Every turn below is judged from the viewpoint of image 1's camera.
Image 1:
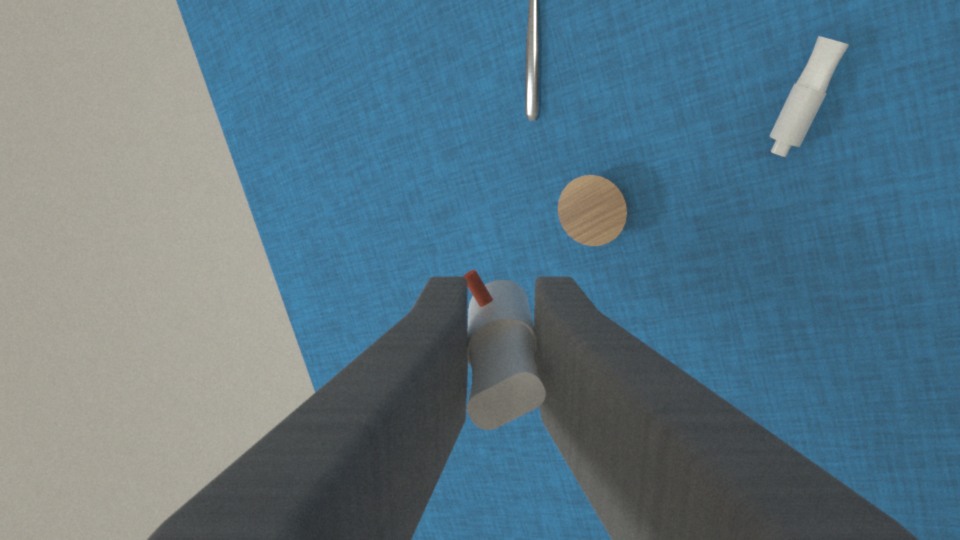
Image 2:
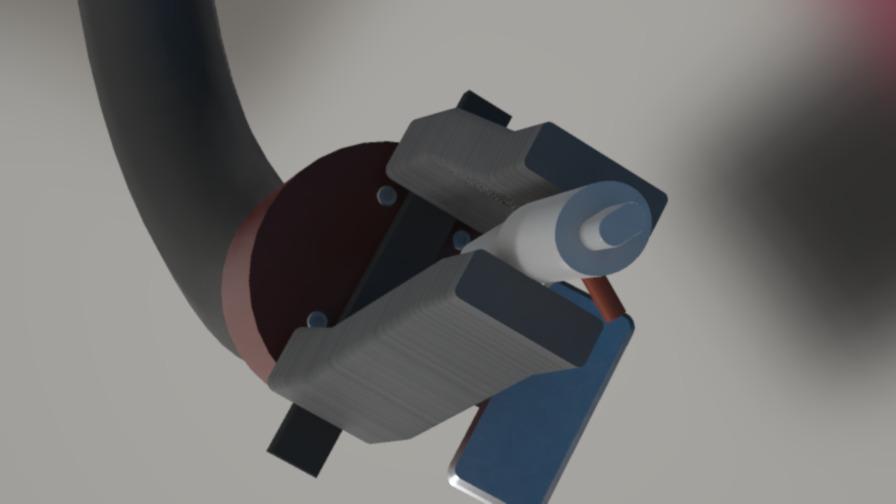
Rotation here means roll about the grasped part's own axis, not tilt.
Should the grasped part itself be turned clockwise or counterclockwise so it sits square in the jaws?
Clockwise
